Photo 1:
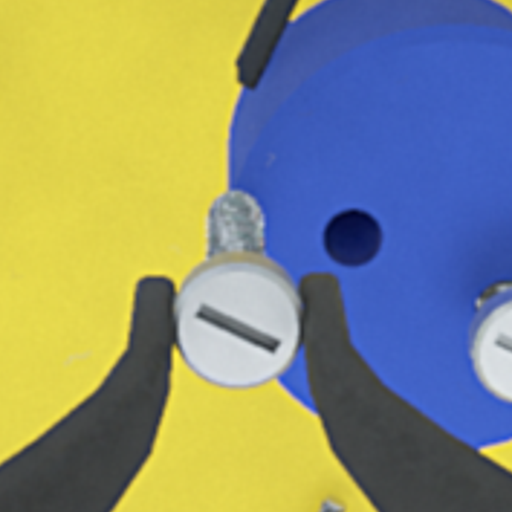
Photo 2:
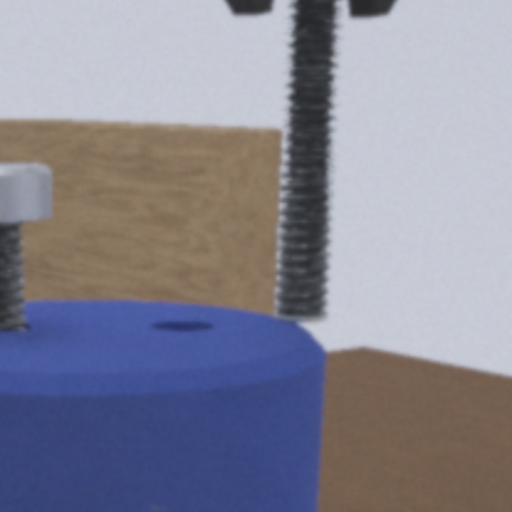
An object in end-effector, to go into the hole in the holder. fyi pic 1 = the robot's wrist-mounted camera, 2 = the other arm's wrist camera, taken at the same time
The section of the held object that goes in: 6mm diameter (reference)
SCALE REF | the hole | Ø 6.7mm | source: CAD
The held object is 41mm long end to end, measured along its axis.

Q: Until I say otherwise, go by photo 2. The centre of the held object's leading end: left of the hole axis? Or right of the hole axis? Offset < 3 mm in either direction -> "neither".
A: Right

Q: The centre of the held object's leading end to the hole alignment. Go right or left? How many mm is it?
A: 12.3 mm left

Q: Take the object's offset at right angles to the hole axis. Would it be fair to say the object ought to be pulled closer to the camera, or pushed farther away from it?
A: pulled

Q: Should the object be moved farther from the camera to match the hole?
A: No
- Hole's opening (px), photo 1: (352, 238)
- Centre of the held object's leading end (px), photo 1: (234, 216)
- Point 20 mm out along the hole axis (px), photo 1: (367, 288)
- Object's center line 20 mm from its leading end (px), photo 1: (236, 264)
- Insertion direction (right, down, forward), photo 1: [-0.01, -0.32, 0.95]
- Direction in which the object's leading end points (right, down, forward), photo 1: [-0.01, -0.31, 0.95]
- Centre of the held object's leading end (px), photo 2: (300, 318)
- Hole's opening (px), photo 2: (182, 326)
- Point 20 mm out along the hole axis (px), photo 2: (186, 120)
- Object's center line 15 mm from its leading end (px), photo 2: (307, 169)
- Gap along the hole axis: 0.2 mm
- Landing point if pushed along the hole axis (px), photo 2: (300, 320)
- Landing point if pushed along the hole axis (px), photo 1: (234, 216)

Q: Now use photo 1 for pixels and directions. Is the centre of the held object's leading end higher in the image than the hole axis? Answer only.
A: Yes

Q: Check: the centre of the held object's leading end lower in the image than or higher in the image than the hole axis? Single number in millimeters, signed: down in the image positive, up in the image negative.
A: -2.5
